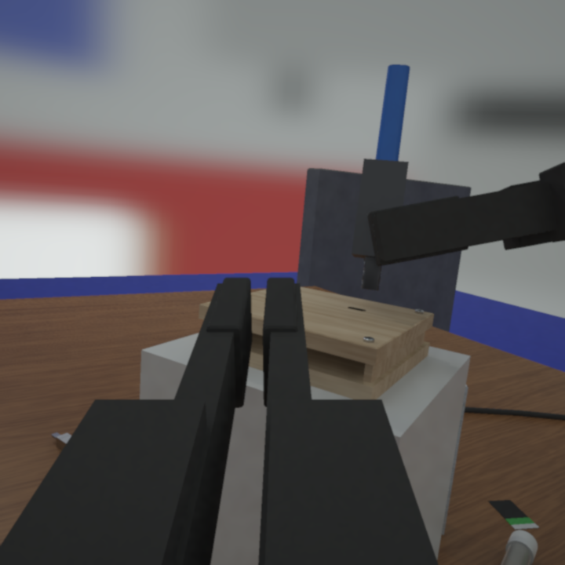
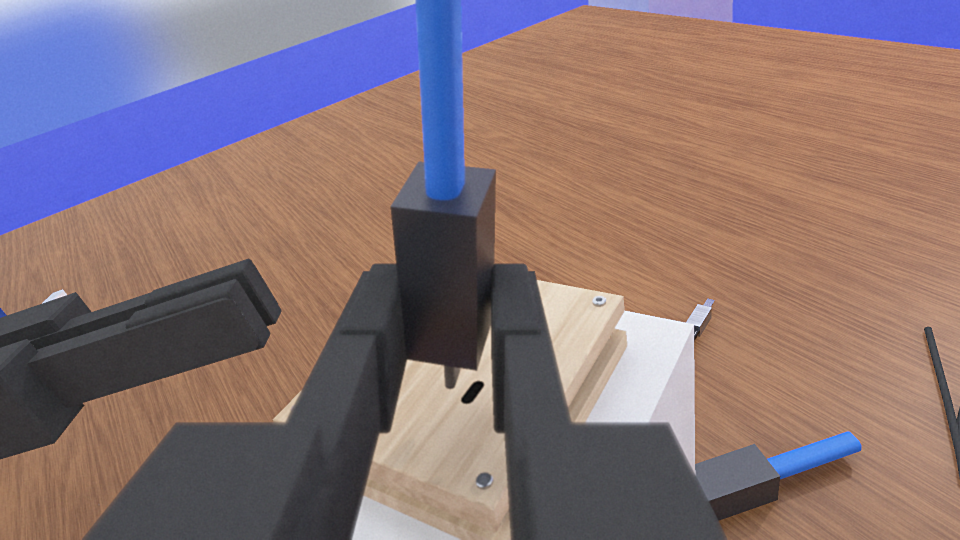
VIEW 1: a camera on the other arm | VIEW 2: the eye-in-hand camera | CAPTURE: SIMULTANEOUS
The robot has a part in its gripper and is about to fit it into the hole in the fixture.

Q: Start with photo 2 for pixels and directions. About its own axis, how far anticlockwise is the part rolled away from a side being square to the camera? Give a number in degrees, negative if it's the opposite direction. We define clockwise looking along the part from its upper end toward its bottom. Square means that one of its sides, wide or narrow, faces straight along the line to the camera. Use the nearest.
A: -16
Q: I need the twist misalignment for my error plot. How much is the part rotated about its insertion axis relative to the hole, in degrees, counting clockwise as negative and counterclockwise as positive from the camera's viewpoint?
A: 18°
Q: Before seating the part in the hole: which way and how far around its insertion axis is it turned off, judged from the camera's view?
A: counterclockwise 18°
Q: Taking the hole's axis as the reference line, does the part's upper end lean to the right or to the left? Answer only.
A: Right
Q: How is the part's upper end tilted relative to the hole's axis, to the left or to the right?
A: Right
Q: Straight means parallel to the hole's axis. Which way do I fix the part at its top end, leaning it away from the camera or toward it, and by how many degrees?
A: Away from the camera, 5°
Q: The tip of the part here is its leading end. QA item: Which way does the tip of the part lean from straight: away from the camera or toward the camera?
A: The tip leans 5° away from the camera.
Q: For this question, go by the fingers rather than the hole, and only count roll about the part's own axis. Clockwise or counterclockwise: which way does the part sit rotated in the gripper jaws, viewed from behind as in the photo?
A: Clockwise
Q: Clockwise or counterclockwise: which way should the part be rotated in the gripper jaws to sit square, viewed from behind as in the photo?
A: Counterclockwise
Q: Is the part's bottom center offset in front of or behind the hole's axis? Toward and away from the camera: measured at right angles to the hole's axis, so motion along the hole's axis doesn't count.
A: In front
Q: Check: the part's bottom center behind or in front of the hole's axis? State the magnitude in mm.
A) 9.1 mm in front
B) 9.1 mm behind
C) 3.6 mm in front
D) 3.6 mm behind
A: C
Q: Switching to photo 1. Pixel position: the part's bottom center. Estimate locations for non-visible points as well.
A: x=370, y=289
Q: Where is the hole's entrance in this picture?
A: x=356, y=309
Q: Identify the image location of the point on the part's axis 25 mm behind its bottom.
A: x=377, y=234
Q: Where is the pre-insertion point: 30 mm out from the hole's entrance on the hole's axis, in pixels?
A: x=364, y=244
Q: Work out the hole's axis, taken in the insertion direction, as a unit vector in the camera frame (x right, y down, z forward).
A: [-0.09, 0.98, 0.18]
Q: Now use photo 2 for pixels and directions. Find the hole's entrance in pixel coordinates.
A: x=472, y=392
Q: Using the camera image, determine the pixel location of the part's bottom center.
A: x=452, y=378
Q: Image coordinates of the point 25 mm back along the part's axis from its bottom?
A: x=449, y=304
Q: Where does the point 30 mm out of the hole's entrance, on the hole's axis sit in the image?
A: x=448, y=306
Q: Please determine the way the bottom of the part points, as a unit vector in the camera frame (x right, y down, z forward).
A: [0.00, 0.80, 0.60]
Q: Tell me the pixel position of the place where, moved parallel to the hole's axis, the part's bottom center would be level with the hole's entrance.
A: x=460, y=405
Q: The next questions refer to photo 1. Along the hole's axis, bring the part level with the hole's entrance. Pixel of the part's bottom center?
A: x=367, y=311
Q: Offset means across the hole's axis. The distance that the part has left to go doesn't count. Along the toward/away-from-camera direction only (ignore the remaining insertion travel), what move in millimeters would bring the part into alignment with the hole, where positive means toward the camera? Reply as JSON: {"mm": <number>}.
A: {"mm": -2.4}
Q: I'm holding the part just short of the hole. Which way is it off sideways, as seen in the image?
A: Right.
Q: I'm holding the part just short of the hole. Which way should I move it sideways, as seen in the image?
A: Left.
